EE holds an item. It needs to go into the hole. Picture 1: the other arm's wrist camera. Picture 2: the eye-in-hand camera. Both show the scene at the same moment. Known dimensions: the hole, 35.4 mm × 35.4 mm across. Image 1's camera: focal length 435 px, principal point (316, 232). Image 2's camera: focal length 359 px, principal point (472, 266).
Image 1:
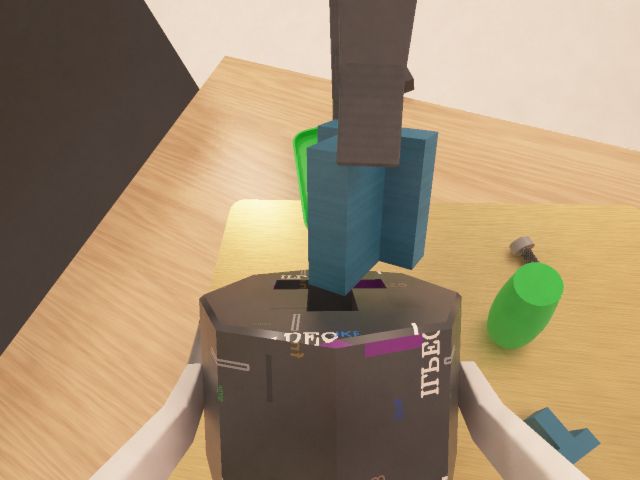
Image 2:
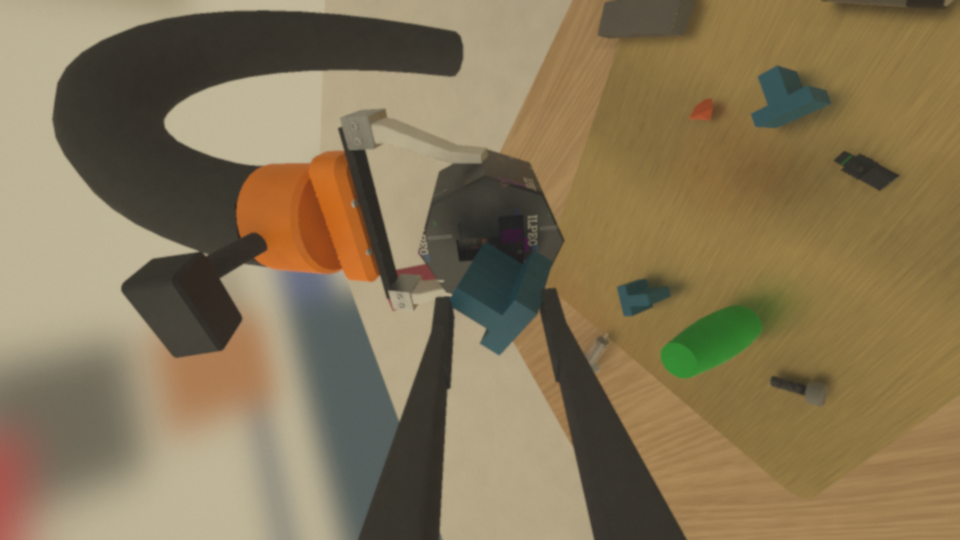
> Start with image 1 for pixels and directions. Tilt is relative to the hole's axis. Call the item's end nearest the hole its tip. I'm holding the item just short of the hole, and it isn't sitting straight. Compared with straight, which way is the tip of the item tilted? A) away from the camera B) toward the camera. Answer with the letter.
A
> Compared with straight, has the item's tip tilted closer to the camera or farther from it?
Farther from the camera.
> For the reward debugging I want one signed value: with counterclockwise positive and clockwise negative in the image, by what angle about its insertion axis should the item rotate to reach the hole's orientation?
32°
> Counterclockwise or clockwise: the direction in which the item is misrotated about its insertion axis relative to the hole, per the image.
clockwise
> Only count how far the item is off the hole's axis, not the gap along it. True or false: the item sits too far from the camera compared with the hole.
True
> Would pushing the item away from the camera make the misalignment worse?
Yes
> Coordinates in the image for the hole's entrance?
(330, 293)
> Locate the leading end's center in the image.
(353, 264)
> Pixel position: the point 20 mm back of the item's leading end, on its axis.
(355, 205)
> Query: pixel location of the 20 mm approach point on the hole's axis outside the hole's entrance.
(330, 226)
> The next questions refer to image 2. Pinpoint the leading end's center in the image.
(507, 266)
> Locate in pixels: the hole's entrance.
(490, 248)
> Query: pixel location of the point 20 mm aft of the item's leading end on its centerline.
(497, 288)
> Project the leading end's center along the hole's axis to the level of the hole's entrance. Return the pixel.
(506, 259)
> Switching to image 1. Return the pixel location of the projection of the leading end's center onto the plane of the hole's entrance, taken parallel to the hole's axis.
(353, 286)
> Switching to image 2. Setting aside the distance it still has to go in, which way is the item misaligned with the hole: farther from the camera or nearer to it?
Farther
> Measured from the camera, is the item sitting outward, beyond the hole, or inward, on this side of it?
Outward
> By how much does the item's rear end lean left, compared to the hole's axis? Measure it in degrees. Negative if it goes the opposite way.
19
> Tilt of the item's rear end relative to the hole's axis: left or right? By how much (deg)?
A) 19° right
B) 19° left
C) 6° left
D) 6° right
B
